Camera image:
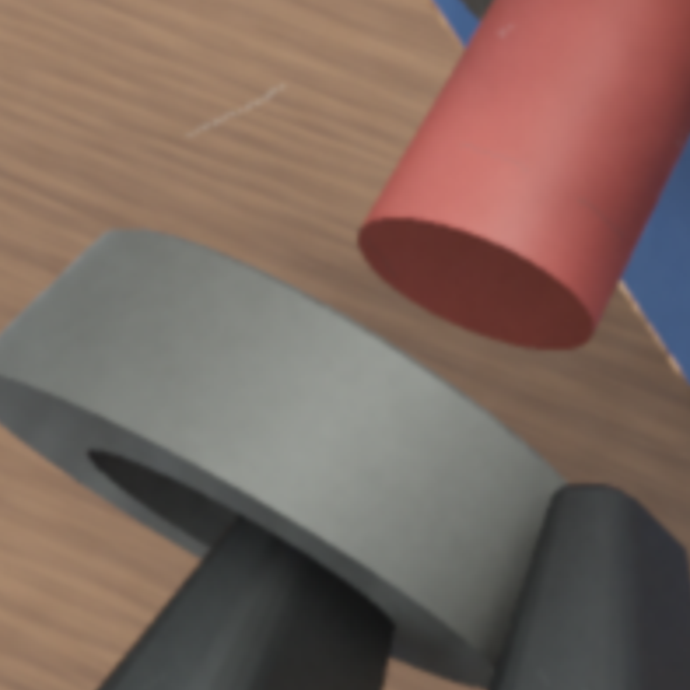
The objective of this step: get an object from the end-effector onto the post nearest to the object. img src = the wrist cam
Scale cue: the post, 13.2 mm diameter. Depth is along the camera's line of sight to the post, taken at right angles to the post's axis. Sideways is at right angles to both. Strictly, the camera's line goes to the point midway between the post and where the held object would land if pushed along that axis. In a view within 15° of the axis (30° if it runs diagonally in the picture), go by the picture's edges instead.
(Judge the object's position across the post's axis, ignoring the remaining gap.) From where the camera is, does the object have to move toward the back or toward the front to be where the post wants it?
back
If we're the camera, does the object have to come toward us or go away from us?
away from us
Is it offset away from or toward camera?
Toward
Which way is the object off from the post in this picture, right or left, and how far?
Left, 1.9 mm
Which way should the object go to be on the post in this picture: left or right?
right
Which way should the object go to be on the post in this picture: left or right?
right
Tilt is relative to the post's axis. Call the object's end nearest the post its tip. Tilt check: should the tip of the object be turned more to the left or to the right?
left
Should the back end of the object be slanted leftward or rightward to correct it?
It should be slanted rightward.
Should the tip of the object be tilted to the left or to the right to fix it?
The tip should be tilted to the left.
